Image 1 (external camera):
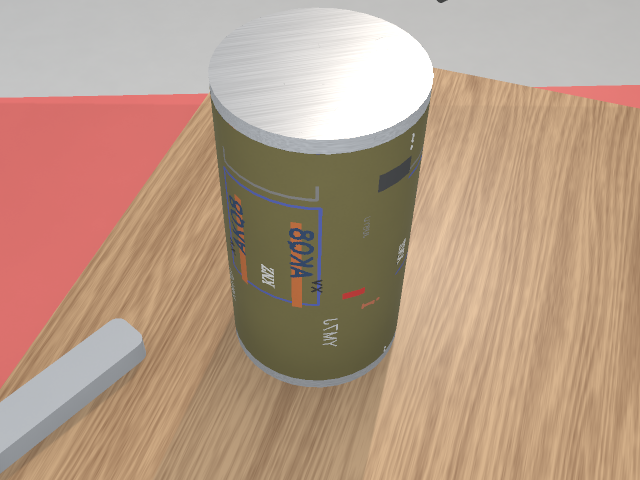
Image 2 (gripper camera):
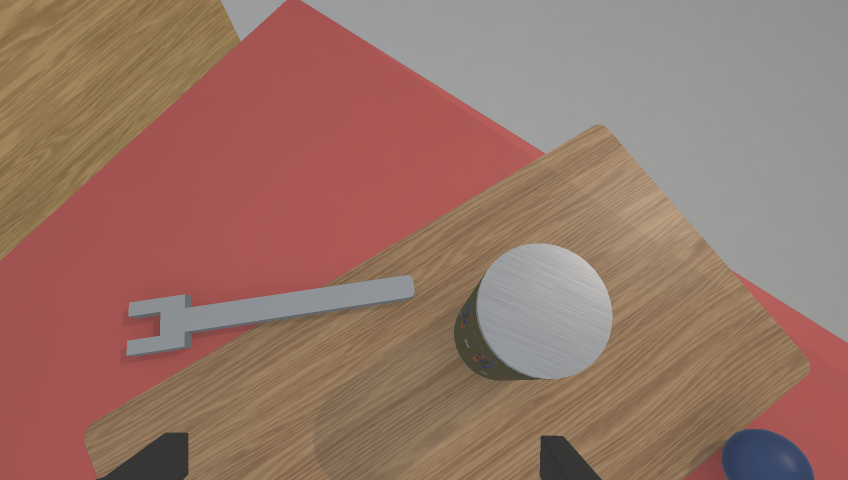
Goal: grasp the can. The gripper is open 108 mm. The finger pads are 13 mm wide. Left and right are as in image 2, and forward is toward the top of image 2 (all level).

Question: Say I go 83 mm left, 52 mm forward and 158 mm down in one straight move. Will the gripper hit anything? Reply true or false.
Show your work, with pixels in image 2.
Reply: Path of the gripper's tip: (366, 455) to (269, 335)
Height above the table: 183 mm to 25 mm
Nothing is in the way.
Answer: false
